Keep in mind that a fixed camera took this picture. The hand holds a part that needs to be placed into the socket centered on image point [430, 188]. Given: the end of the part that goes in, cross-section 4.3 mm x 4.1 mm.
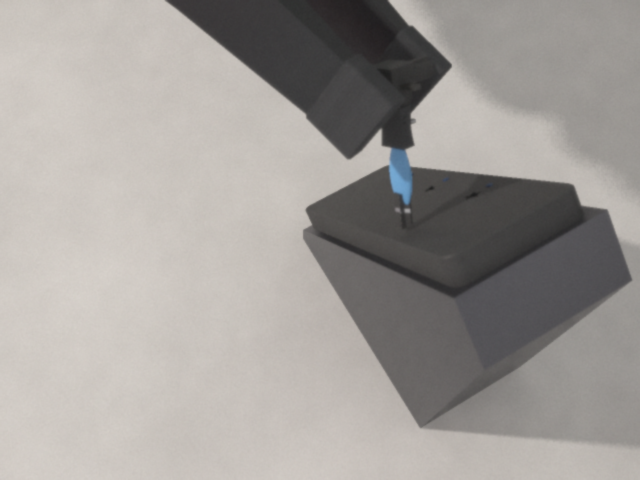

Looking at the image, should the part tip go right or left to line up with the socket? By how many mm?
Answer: Right, 10.9 mm
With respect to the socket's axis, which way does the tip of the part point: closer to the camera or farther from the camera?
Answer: Farther
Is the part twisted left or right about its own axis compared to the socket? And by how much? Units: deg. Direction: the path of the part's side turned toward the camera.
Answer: Hard to tell from this view: somewhere between 4° right and 34° right. I'd look again from closer, or from another side.
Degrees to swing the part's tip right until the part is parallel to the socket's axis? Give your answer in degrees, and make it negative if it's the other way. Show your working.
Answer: Tip at (405,226)
30 mm back along its center line: (395,119)
If it were straight, that would be at (362,125)
The difference has a component of 33.0 px right
At about 3.89 px/mm, that's 33.0 / 3.89 = 8.5 mm
Its back end leans asin(8.5 / 30) = 16° that way, so its tip points left
=> 16
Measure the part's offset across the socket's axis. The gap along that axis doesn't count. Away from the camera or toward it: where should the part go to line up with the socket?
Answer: Away from it
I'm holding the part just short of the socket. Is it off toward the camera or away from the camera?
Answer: It's off toward the camera.
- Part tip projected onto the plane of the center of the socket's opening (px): (407,229)
